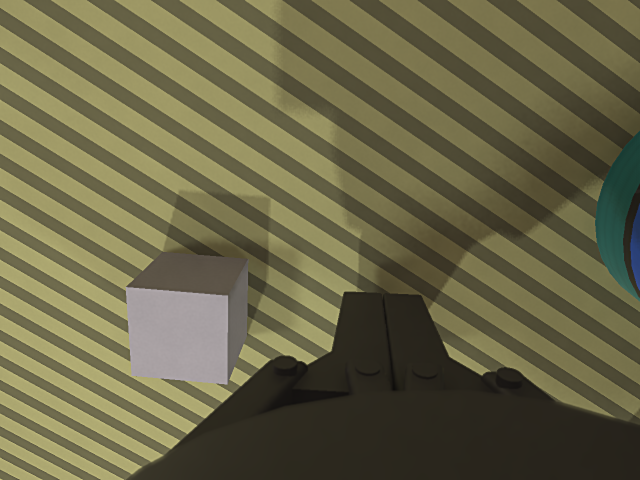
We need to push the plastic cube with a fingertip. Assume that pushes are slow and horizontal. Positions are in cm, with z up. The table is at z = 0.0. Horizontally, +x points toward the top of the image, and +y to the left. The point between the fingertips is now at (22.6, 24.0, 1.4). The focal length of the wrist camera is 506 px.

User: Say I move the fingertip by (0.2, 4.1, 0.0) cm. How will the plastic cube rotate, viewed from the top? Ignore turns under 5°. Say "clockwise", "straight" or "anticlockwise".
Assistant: straight

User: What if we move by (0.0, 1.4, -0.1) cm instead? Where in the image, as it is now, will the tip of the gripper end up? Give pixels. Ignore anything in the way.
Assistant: (328, 327)
